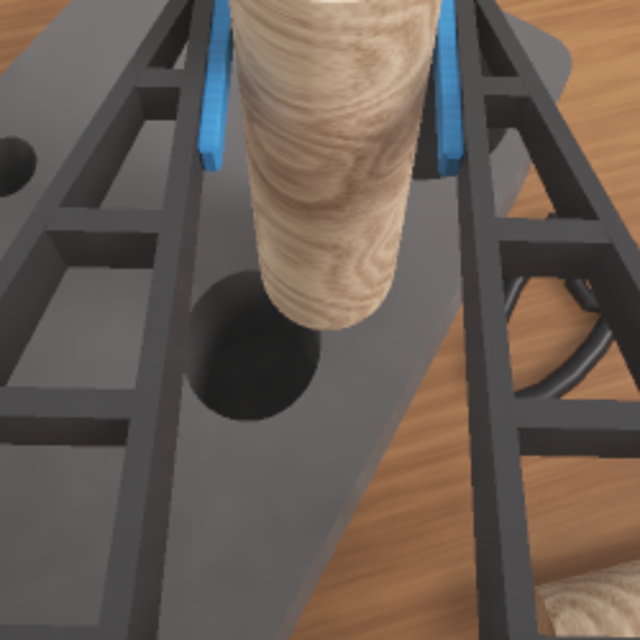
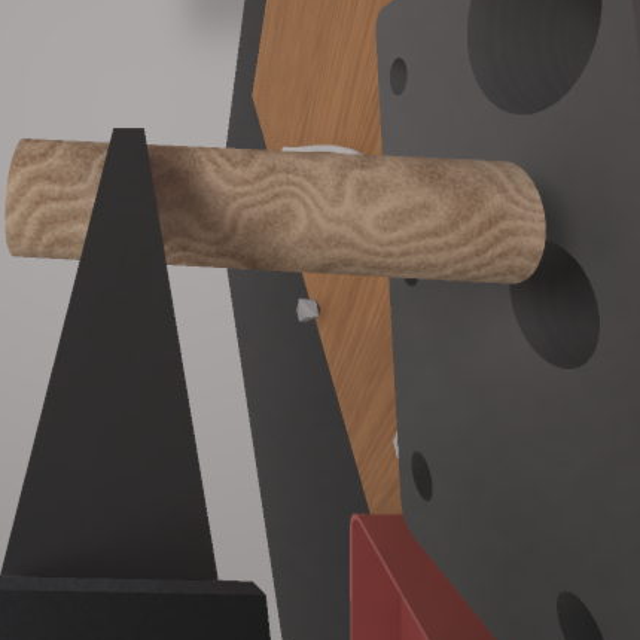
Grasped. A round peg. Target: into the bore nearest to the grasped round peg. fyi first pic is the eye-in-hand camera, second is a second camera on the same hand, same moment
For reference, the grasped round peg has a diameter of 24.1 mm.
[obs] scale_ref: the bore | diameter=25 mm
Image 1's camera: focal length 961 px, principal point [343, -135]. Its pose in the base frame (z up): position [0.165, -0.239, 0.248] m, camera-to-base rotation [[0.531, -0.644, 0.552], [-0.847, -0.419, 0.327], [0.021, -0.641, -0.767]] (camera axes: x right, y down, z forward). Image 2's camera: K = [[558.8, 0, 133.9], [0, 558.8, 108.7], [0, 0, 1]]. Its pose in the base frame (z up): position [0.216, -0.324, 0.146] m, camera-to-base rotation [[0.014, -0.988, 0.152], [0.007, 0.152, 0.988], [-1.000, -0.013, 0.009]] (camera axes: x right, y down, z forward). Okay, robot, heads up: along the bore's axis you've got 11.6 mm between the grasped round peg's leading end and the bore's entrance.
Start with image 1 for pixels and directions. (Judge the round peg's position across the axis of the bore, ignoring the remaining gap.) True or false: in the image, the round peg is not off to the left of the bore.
True
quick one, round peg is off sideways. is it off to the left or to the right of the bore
to the right
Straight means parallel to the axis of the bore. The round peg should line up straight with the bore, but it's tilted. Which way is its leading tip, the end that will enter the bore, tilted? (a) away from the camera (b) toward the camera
b
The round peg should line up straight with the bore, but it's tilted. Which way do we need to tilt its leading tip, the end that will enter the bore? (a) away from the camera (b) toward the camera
a
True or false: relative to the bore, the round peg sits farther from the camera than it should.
True
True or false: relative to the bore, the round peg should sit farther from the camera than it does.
False
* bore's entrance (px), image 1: [251, 342]
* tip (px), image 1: [327, 258]
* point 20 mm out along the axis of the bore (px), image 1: [245, 310]
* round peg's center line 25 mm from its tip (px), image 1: [329, 199]
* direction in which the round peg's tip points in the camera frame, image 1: [-0.02, 0.67, 0.74]
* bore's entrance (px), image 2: [549, 302]
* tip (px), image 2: [503, 221]
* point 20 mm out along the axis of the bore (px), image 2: [452, 300]
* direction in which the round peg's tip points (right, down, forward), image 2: [1.00, 0.05, -0.03]
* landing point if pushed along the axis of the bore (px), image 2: [561, 222]
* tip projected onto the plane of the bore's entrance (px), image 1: [327, 278]
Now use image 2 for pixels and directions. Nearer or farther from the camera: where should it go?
farther
